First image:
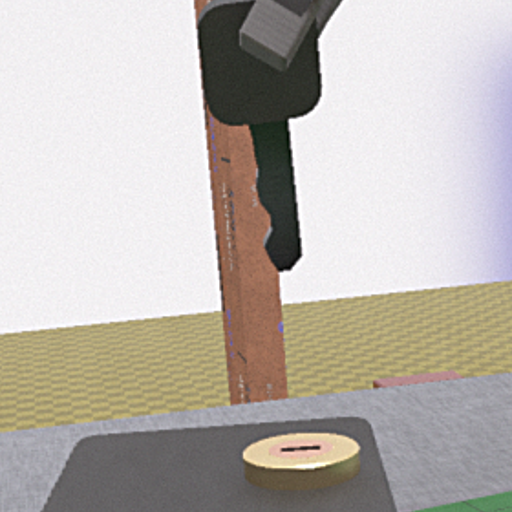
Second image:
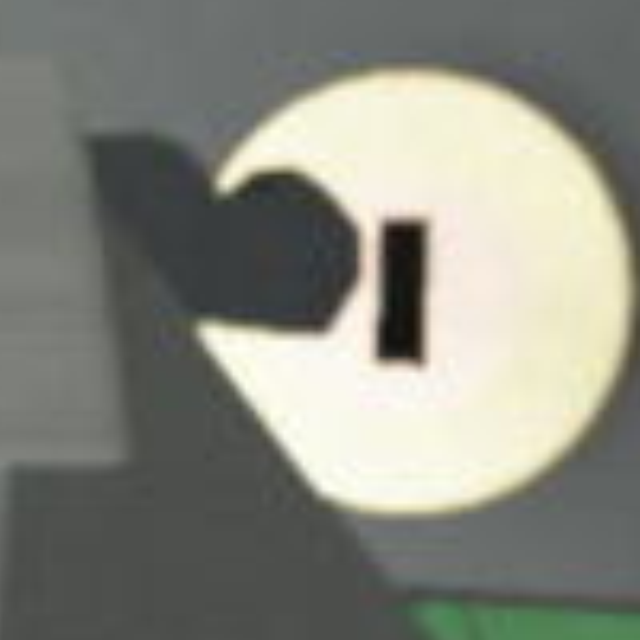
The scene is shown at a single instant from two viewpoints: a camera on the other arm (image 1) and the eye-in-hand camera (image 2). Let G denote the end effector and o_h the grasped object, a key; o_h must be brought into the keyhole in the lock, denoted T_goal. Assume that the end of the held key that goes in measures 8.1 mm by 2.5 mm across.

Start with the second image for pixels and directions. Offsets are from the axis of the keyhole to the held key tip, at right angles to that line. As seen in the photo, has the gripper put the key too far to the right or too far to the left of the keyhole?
It has put it too far to the right.

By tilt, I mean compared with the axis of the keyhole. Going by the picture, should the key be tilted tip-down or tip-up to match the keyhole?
tip-up

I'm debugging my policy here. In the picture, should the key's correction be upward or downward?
Downward

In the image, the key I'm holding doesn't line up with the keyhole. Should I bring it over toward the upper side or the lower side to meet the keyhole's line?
lower

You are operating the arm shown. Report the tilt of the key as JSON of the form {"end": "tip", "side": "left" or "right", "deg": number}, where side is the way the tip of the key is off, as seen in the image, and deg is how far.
{"end": "tip", "side": "right", "deg": 20}

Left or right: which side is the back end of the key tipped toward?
Left
